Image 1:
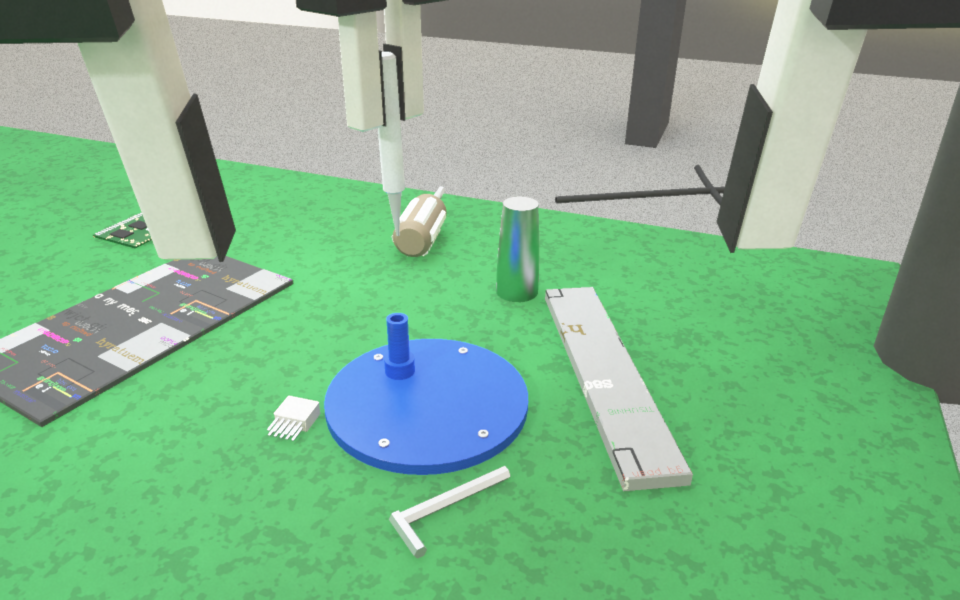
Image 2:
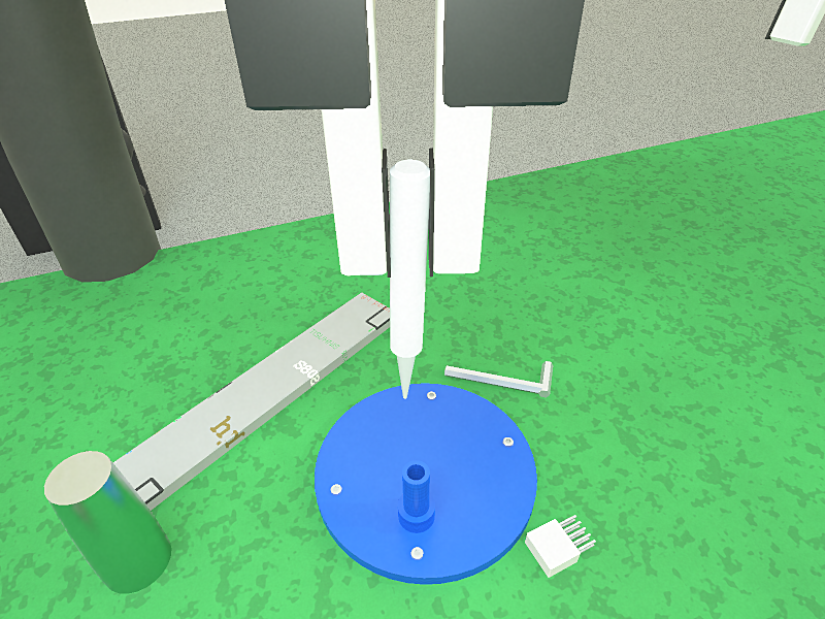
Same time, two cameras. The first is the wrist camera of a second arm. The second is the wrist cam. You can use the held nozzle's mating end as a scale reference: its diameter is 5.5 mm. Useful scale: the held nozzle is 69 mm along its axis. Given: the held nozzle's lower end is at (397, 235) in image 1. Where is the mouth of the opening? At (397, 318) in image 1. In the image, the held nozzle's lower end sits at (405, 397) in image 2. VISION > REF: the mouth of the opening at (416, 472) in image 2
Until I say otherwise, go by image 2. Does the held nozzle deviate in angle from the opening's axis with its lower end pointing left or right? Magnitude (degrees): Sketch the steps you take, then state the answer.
Lower end at (405, 397)
50 mm back along its center line: (408, 248)
If it were straight, that would be at (400, 248)
The difference has a component of 8.1 px right
At about 4.53 px/mm, that's 8.1 / 4.53 = 1.8 mm
Its rear end leans asin(1.8 / 50) = 2° that way, so its lower end points left
Answer: 2° left
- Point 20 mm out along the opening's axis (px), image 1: (394, 276)
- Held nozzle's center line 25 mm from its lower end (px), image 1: (393, 175)
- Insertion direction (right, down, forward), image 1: [-0.01, 0.86, 0.50]
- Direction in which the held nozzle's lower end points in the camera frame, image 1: [0.01, 0.85, 0.53]
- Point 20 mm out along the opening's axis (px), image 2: (415, 434)
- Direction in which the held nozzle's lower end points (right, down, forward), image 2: [-0.02, 0.76, 0.65]
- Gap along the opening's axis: 37.0 mm
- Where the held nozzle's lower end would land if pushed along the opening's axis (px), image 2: (407, 472)
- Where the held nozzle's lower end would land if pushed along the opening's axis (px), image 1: (401, 315)
